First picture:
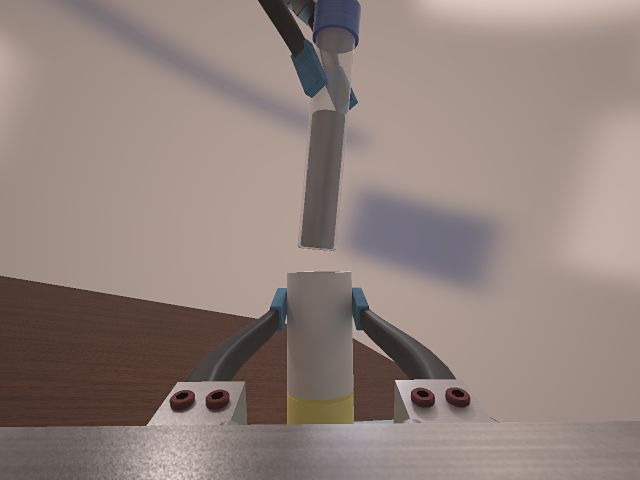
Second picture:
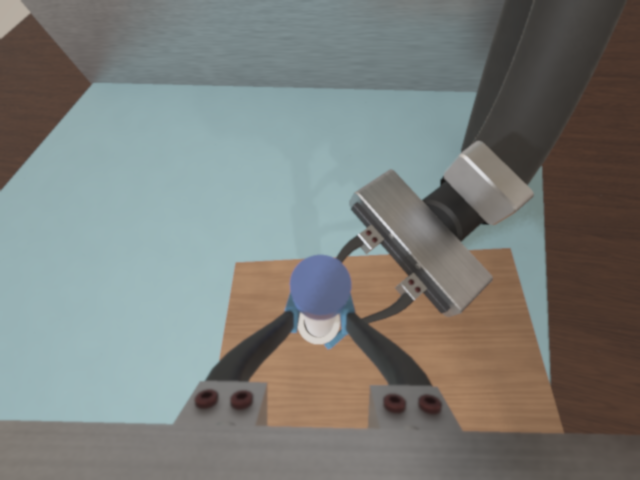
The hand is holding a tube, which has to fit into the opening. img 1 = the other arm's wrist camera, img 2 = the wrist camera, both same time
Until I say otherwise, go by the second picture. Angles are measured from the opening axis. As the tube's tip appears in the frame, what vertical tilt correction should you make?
Tip tilted up
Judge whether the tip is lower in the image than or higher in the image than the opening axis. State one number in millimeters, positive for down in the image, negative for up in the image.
0.8
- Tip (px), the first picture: [316, 249]
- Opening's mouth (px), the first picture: [319, 272]
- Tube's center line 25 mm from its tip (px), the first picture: [321, 197]
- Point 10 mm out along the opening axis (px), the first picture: [319, 251]
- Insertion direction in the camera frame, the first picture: [0.01, 1.00, -0.08]
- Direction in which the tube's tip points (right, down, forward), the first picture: [-0.09, 1.00, -0.02]
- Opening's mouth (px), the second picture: [318, 322]
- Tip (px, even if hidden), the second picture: [319, 323]
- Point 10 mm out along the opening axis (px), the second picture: [318, 321]
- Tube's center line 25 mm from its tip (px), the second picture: [319, 318]
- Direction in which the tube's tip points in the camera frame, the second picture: [0.00, 0.36, 0.93]
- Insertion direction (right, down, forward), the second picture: [-0.02, 0.25, 0.97]
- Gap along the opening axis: 10.9 mm
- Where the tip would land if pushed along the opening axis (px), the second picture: [319, 323]
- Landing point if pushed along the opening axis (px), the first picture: [316, 272]
